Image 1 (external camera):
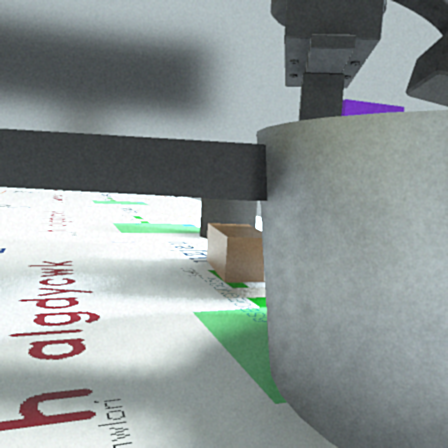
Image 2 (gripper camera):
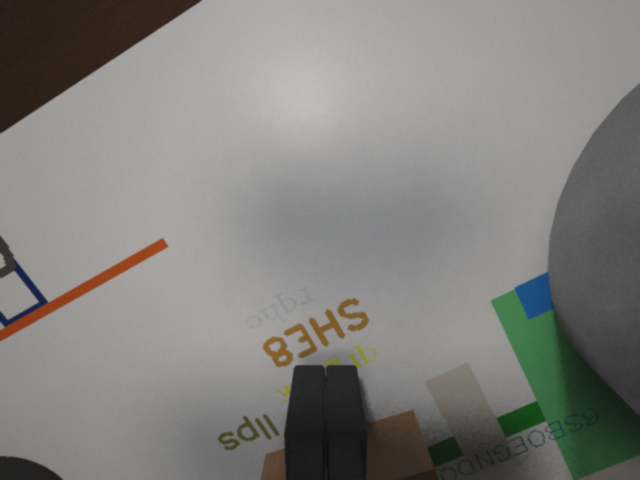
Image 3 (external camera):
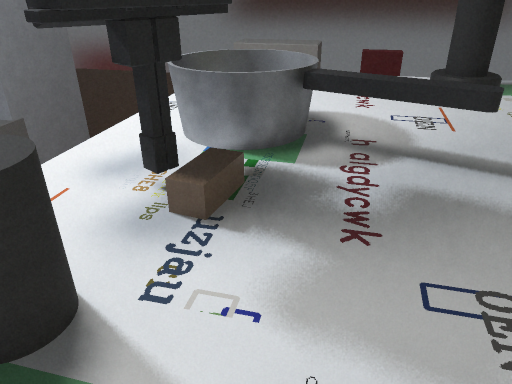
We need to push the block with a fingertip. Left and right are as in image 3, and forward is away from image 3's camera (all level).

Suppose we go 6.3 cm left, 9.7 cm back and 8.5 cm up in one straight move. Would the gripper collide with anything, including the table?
No.
